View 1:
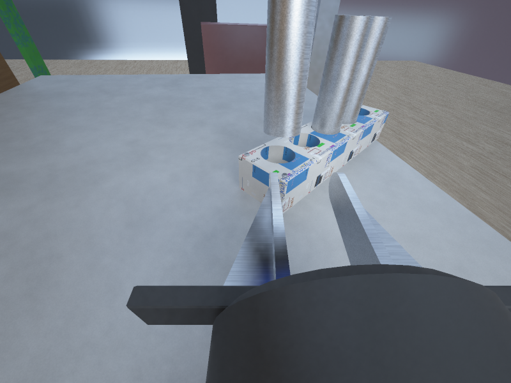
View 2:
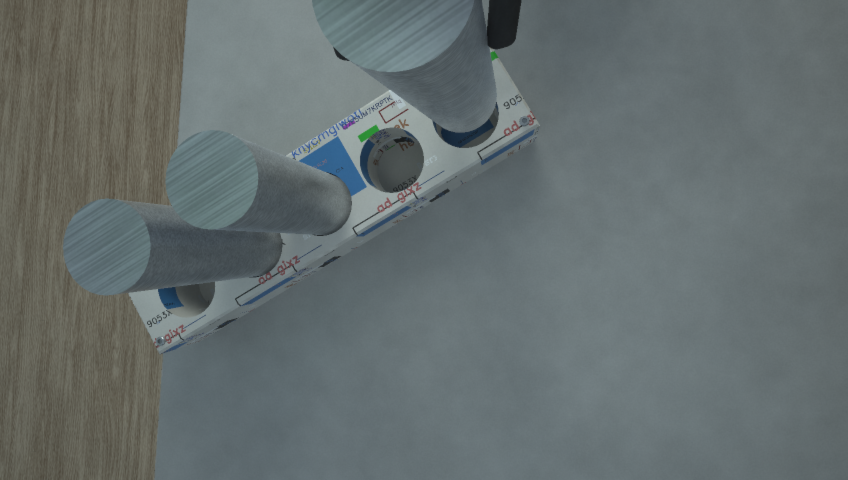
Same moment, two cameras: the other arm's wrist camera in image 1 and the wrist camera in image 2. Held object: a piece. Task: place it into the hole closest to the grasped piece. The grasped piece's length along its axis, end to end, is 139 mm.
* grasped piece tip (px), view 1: [281, 131]
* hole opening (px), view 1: [277, 153]
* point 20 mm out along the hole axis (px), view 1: [280, 133]
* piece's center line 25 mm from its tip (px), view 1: [284, 99]
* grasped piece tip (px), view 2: [461, 96]
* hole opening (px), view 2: [465, 114]
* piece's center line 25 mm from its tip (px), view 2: [455, 87]
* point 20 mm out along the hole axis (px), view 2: [461, 104]
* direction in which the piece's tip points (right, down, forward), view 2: [0.15, -0.11, 0.98]
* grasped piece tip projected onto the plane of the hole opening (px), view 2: [464, 109]
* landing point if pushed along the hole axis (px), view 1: [278, 155]

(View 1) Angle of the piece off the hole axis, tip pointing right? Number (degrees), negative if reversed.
+2

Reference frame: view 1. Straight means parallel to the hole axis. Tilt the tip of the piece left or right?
Left

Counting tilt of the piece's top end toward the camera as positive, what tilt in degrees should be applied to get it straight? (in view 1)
7°

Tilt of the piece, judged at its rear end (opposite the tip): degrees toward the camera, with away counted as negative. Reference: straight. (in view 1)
-7°

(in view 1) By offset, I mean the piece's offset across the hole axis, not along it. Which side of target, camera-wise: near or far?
Near.
